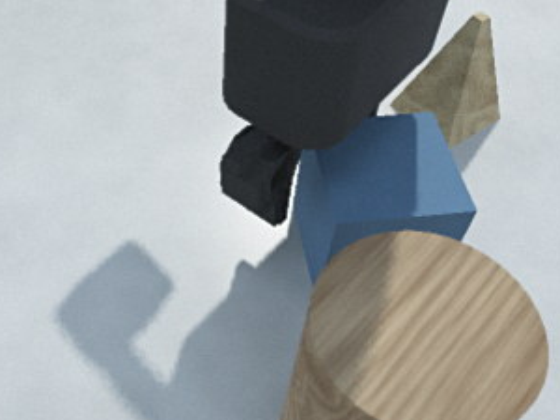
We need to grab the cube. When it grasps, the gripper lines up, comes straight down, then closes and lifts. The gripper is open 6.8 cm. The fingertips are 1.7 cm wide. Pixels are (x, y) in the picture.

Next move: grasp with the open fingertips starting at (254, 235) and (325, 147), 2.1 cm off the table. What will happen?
A finger catches its edge, and pushes it aside.
